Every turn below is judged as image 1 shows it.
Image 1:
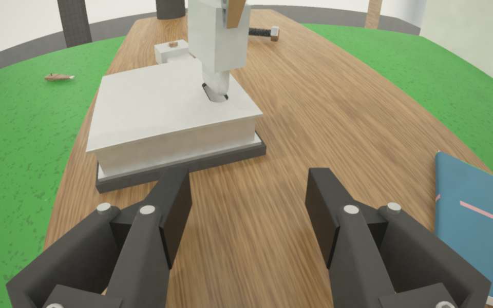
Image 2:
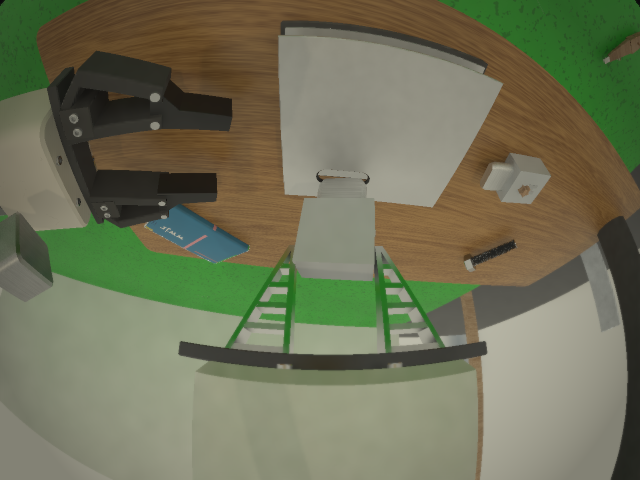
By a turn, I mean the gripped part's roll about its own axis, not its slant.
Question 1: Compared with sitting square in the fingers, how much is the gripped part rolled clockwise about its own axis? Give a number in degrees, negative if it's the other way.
-8
